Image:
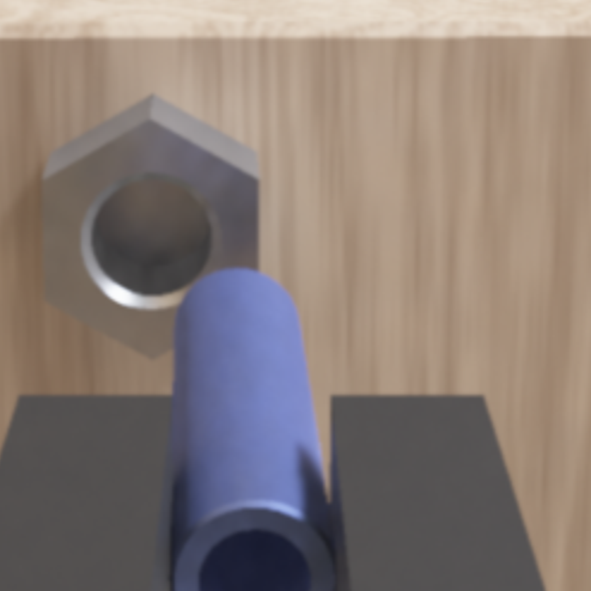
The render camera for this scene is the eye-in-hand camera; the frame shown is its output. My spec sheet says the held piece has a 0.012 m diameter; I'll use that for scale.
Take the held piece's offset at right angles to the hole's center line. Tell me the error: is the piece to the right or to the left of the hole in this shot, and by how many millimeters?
To the right, 8.5 millimeters
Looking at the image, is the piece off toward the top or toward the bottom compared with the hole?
It's off toward the bottom of the image.
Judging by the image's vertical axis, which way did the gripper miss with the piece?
Down
